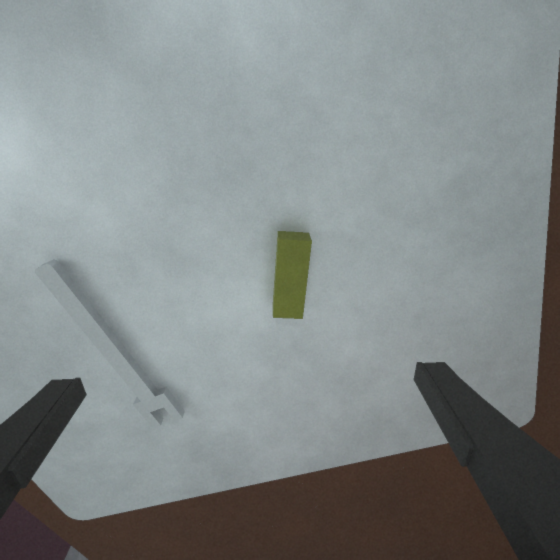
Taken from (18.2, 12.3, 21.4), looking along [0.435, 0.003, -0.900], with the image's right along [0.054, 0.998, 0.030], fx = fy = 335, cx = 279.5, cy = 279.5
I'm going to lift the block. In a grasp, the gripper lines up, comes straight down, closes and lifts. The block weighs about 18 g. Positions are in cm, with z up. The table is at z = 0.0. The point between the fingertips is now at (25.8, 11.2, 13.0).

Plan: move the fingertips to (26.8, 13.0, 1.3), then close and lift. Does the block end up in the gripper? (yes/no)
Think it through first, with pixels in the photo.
Open fingertips: (206, 266) and (370, 259)
Their height above the table: 1.3 cm
Way in: clear.
The fingers overlap it by 0.4 cm from their tips.
Width at the pads: 2.1 cm
Once gripped, the pads press on it head-on.
Weight: about 18 g
Center of mass: (290, 275), 1.1 cm horizontally from the middle of where it's gripped
The pads can hold that.
Answer: yes

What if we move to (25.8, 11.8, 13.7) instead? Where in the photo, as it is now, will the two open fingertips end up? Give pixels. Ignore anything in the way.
(93, 402) and (445, 385)

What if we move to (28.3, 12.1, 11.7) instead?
(144, 411) and (417, 398)

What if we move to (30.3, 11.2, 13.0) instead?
(121, 476) and (400, 462)
